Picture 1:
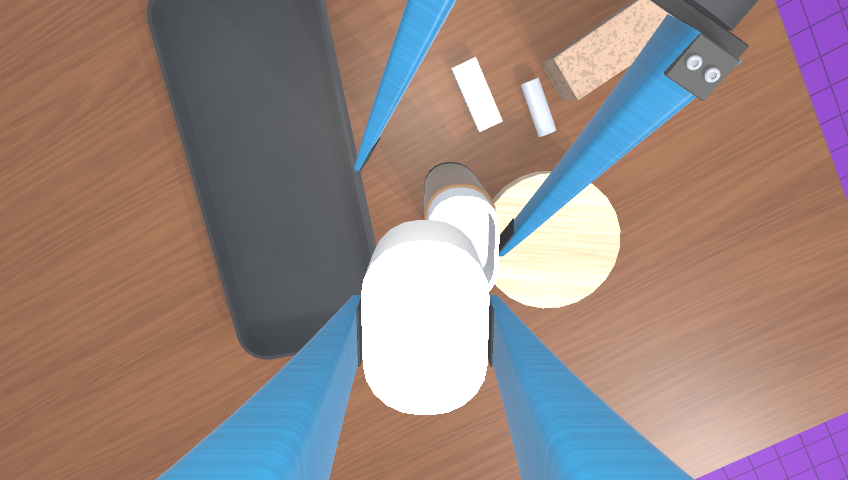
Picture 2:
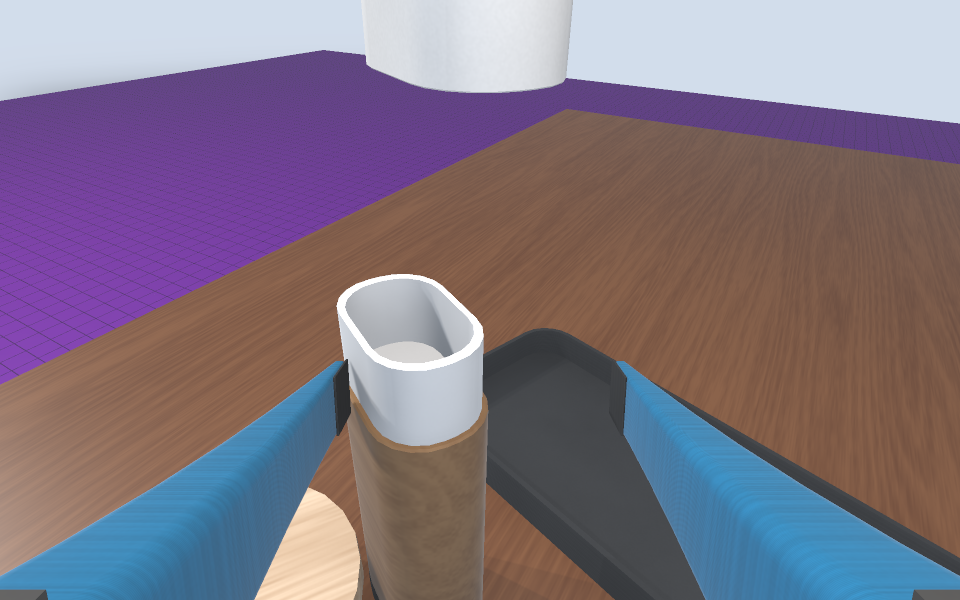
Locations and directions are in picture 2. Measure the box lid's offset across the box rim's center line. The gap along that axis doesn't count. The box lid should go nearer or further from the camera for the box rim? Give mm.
Nearer, 7.5 mm.

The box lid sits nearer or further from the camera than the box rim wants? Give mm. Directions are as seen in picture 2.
Further, 7.5 mm.

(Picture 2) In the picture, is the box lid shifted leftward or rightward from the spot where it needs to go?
It's shifted rightward.

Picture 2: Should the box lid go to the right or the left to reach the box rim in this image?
The left
